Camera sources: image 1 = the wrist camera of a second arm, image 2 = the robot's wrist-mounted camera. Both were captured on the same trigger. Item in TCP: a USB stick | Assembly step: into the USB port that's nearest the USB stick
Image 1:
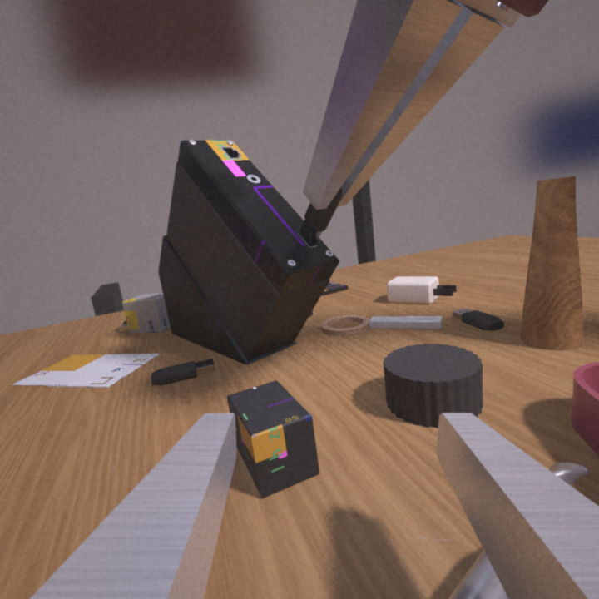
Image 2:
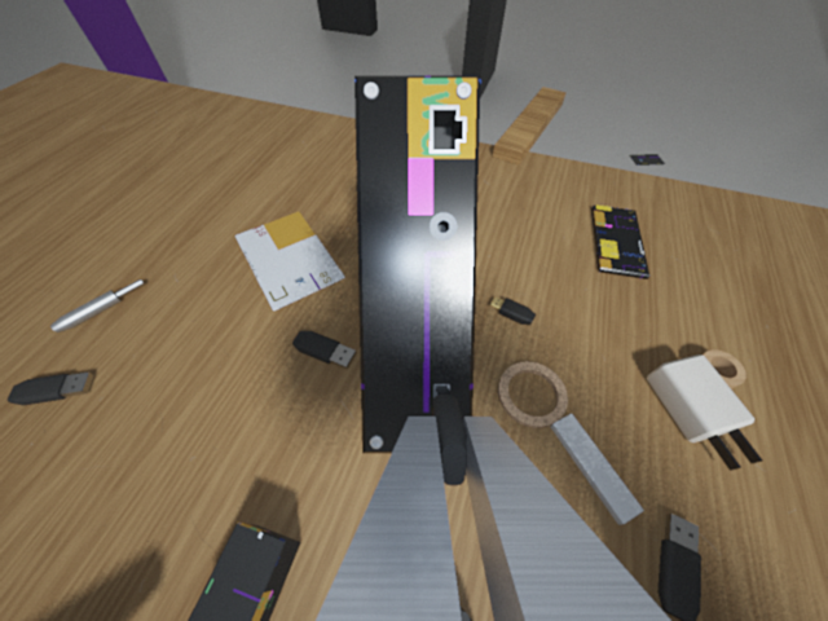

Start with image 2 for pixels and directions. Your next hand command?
It's lined up and straight, so guide it straight in.
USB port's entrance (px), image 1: (306, 239)
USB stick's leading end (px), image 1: (306, 239)
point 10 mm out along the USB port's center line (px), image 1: (313, 226)
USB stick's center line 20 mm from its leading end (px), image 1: (319, 212)
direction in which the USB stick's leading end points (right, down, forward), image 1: [-0.34, 0.65, 0.68]
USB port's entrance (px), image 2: (441, 401)
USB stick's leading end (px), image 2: (441, 401)
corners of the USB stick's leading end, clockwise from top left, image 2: (435, 385), (448, 385), (447, 418), (435, 418)
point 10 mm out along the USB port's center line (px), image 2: (443, 413)
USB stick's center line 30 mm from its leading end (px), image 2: (450, 445)
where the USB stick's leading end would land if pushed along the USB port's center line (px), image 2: (441, 401)
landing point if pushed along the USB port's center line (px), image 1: (306, 239)
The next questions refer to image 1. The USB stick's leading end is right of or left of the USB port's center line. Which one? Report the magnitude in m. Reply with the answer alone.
0.0000 m
